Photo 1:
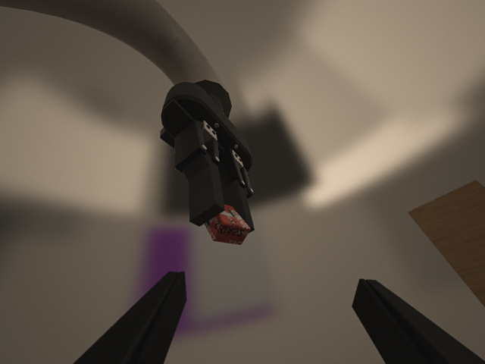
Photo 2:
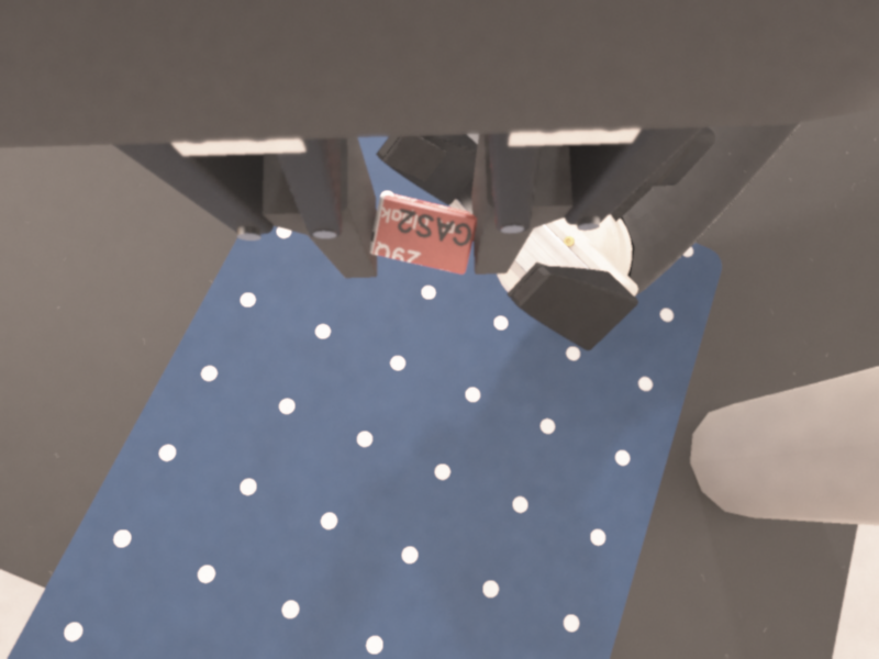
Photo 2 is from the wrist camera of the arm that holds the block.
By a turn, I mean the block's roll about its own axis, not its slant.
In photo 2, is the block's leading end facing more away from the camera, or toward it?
Away
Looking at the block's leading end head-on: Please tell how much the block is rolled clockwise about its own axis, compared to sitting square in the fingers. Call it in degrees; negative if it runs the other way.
-15
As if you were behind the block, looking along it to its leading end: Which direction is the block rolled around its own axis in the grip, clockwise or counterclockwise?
Clockwise
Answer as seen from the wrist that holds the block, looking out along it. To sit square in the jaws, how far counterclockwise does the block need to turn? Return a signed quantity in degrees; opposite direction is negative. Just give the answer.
+15
